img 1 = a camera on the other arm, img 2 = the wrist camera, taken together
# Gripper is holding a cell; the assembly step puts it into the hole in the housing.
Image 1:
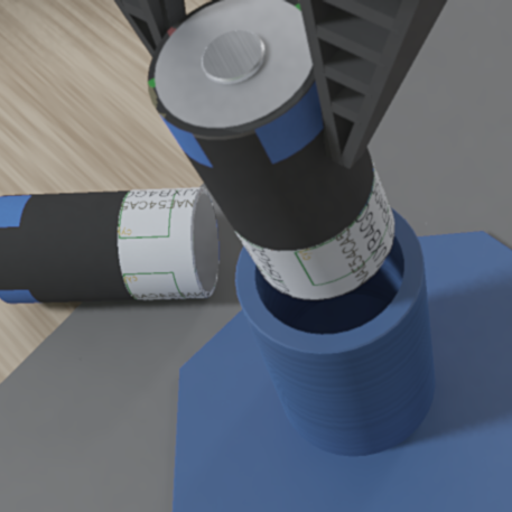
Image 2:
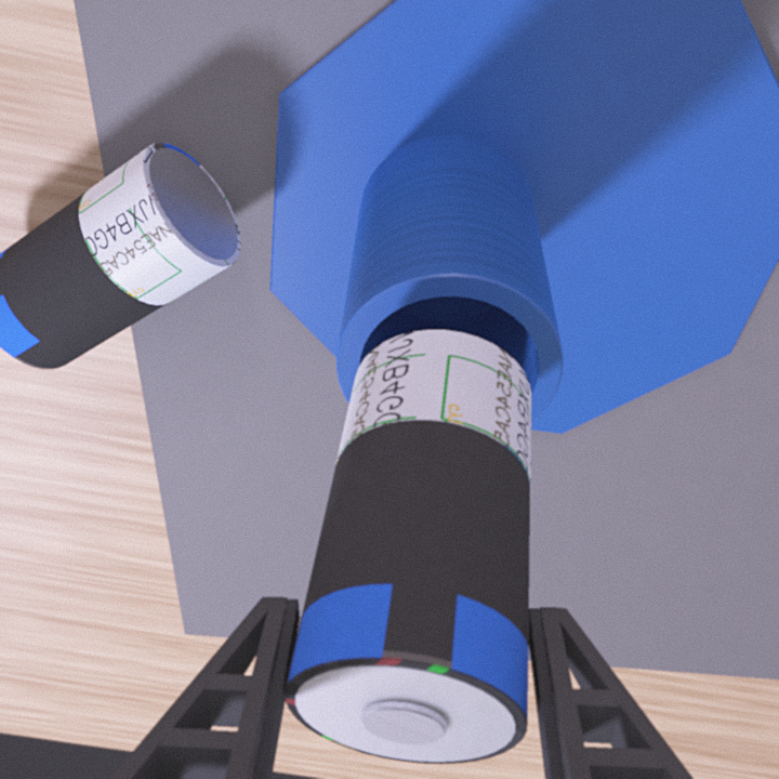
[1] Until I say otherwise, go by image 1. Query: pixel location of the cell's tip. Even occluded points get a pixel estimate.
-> (324, 235)
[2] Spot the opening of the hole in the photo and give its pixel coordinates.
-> (329, 268)
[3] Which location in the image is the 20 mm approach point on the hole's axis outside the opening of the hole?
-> (317, 220)
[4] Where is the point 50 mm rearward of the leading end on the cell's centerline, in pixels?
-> (254, 98)
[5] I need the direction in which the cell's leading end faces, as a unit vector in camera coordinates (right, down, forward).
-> [0.18, 0.46, 0.87]
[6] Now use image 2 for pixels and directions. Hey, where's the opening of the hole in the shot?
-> (448, 371)
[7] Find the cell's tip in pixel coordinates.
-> (441, 395)
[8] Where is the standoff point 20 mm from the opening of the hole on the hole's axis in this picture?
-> (449, 441)
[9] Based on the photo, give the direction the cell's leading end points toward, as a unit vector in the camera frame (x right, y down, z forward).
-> [0.13, -0.71, 0.69]
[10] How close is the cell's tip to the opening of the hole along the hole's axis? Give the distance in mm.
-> 10 mm
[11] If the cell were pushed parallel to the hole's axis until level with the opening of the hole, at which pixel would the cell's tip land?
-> (441, 362)
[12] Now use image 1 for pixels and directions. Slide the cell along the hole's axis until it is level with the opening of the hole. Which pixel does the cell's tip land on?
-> (329, 258)
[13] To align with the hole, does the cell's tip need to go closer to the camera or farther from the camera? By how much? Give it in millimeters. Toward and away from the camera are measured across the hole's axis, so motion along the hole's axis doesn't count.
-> closer, 3 mm
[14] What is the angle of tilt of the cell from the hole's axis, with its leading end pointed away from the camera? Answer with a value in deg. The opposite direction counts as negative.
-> 0
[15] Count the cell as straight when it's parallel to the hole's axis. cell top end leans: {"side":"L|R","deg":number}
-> {"side":"L","deg":8}
